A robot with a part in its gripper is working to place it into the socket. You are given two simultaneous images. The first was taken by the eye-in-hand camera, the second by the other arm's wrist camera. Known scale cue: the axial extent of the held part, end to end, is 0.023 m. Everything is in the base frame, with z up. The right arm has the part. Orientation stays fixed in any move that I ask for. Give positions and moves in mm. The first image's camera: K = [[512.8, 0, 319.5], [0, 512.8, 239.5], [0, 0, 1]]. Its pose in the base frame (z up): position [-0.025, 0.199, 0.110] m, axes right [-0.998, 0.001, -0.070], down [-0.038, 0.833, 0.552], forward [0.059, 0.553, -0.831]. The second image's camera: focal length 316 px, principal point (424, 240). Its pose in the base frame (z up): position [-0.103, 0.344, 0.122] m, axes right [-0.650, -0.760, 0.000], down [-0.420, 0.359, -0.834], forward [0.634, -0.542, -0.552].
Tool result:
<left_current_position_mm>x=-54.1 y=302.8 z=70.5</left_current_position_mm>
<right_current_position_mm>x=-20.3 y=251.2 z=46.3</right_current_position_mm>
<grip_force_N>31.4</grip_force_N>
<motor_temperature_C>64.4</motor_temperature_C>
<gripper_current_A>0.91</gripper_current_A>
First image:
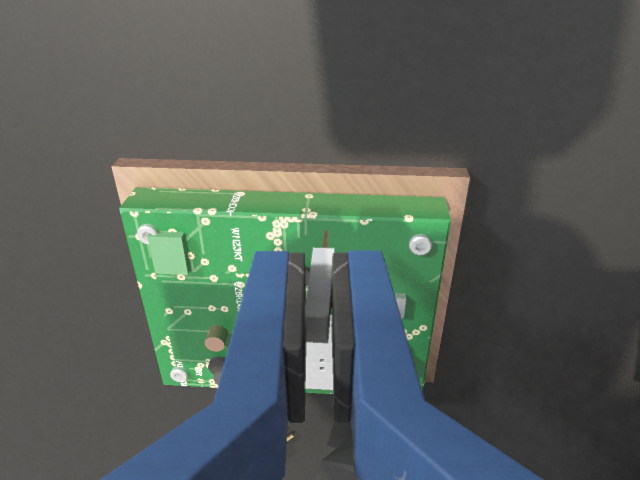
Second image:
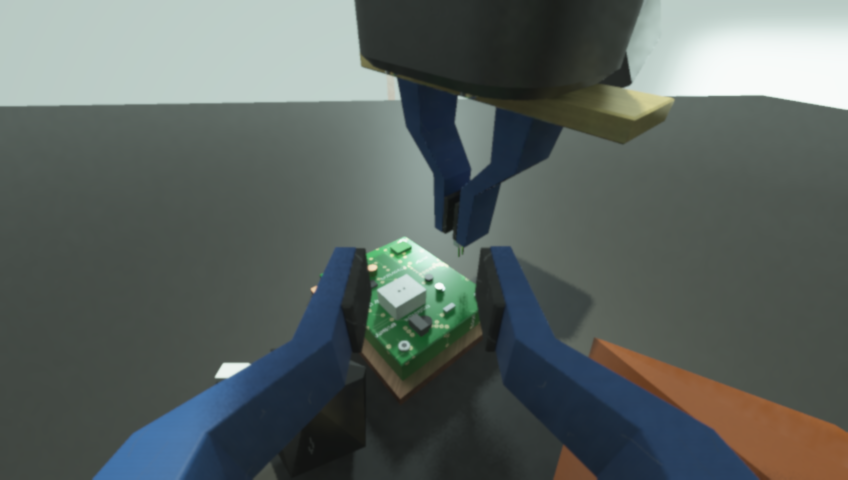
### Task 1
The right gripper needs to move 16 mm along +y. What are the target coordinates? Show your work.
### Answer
Now at x=-20.3 y=251.2 z=46.3
Move by x=0.0 y=16.0 z=0.0
x: -20.3 + 0.0 = -20.3
y: 251.2 + 16.0 = 267.2
z: 46.3 + 0.0 = 46.3
Answer: x=-20.3 y=267.2 z=46.3
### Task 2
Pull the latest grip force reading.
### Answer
31.4 N
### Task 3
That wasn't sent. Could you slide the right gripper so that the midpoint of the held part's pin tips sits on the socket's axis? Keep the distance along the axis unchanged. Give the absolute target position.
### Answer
x=-19.5 y=286.4 z=46.3
